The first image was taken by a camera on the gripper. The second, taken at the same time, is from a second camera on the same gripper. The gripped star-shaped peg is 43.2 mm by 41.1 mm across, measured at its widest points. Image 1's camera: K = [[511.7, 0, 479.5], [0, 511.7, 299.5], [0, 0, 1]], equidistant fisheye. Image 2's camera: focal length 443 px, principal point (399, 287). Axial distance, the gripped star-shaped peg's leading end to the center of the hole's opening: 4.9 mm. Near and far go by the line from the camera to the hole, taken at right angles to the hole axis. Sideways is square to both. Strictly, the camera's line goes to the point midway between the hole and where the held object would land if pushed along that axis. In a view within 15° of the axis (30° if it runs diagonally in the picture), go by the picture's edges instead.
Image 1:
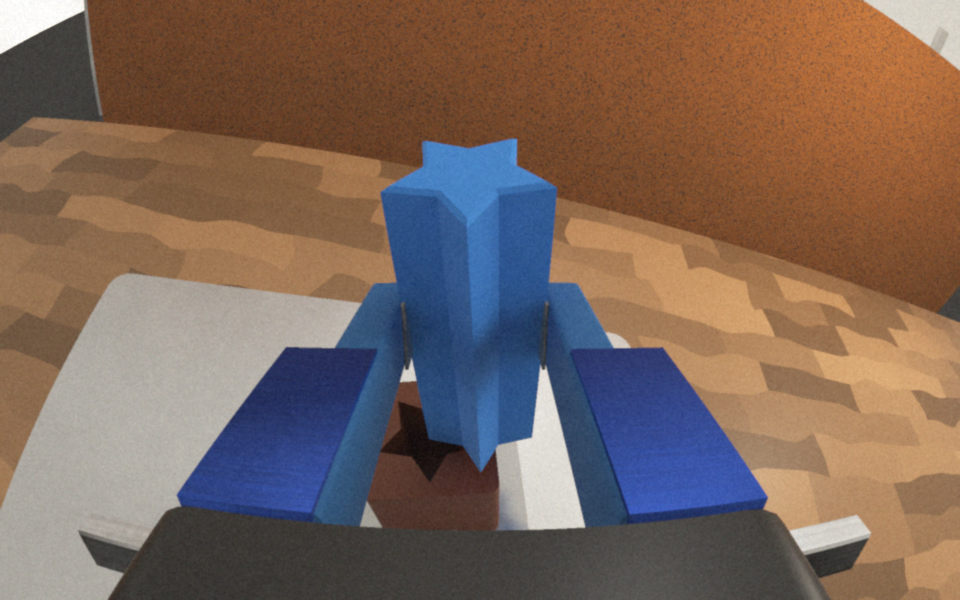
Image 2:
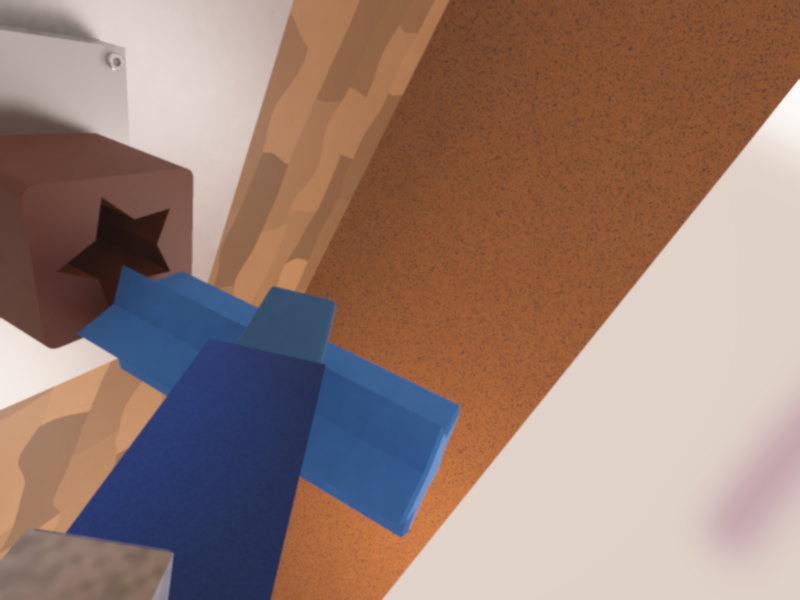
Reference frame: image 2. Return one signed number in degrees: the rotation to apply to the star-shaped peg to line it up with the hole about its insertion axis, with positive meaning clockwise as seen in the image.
-5
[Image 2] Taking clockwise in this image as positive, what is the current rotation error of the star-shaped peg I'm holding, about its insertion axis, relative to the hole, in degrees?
+5°
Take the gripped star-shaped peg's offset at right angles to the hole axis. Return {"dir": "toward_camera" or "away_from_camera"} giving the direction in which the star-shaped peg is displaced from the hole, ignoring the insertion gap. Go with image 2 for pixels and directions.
{"dir": "away_from_camera"}
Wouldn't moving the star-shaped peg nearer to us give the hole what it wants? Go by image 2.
Yes
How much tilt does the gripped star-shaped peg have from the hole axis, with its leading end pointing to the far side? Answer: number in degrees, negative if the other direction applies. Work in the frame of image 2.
0
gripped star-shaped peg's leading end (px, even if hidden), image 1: (480, 426)
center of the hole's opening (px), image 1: (428, 434)
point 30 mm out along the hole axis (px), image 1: (420, 397)
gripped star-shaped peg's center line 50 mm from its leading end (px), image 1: (477, 354)
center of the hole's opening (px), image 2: (125, 252)
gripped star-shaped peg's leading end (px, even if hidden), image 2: (137, 312)
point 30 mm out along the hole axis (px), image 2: (187, 283)
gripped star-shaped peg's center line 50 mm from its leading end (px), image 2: (239, 367)
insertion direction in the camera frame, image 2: [-0.88, -0.37, 0.30]
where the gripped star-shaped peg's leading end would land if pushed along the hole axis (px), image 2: (128, 307)
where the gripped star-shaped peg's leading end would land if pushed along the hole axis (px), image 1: (480, 431)
